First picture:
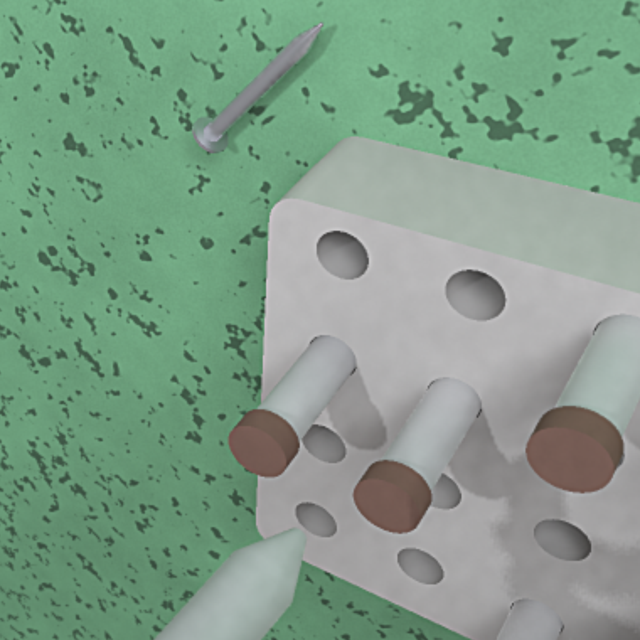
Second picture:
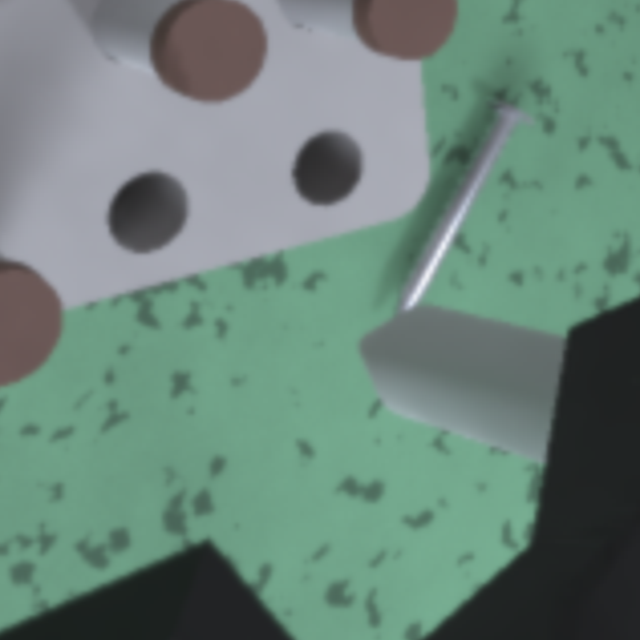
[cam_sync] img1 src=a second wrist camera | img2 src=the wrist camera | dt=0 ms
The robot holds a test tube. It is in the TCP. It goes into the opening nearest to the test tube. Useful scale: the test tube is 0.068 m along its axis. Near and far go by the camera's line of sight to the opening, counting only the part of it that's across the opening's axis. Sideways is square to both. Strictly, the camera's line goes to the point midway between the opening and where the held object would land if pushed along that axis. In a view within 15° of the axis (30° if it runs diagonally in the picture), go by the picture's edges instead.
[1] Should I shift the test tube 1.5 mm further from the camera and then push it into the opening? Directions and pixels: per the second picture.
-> Not yet. That move goes the wrong way. Tilt the test tube's back end 8° toward the bottom of the picture and 2° nearer to the camera, pivoting on its tip. Move the test tube 1.5 mm nearer to the camera. Then slide it straight in.
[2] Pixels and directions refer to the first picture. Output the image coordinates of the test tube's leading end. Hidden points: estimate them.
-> (299, 534)
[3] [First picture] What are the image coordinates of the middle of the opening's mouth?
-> (475, 295)
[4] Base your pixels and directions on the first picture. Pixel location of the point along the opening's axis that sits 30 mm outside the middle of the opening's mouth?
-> (419, 376)
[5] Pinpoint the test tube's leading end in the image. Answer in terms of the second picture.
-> (369, 345)
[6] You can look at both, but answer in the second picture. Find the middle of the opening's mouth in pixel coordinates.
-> (148, 212)
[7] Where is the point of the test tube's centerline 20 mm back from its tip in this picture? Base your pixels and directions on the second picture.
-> (466, 373)
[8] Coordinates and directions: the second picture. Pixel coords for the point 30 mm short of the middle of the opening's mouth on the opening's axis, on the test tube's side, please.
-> (215, 253)
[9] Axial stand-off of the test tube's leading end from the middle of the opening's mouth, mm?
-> 77.8 mm
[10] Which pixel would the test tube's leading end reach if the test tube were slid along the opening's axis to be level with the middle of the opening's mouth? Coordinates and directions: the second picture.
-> (157, 215)
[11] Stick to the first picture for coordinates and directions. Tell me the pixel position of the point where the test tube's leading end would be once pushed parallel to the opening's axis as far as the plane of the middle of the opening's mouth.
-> (469, 290)
